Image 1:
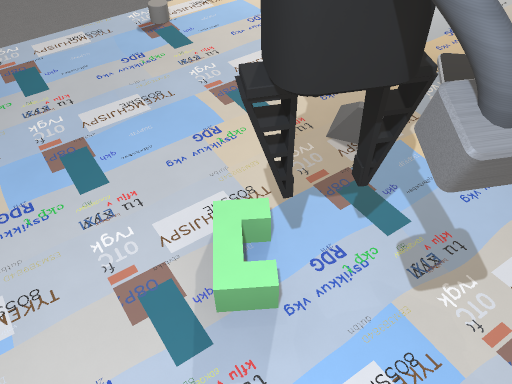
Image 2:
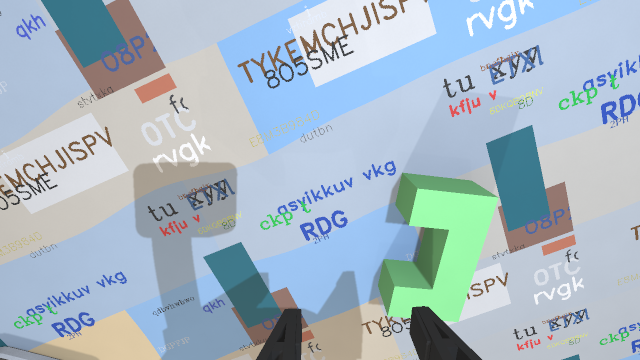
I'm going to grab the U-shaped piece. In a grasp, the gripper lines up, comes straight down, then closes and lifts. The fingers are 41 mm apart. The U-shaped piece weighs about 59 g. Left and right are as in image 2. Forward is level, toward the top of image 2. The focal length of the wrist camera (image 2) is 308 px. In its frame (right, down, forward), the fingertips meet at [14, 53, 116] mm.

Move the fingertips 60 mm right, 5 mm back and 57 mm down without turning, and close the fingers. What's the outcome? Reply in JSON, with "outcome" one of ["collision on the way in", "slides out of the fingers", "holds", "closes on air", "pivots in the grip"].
{"outcome": "holds"}

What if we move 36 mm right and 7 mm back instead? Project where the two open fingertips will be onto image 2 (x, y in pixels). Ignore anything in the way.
[396, 335] and [501, 333]

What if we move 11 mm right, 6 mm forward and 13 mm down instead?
[328, 284] and [427, 282]

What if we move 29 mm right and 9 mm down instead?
[375, 304] and [475, 302]

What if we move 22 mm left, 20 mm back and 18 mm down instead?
[253, 328] and [345, 326]

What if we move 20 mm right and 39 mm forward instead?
[359, 228] and [479, 226]

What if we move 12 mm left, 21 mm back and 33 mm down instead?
[279, 307] and [362, 306]

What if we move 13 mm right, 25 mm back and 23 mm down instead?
[330, 327] and [416, 325]
